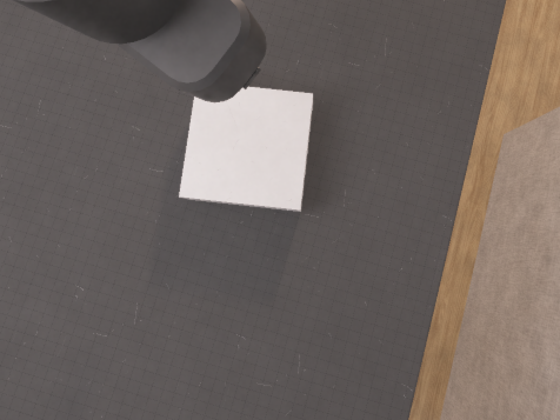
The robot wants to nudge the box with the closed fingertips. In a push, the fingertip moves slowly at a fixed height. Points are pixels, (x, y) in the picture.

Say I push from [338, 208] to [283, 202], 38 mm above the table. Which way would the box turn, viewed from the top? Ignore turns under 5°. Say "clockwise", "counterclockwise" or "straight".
clockwise
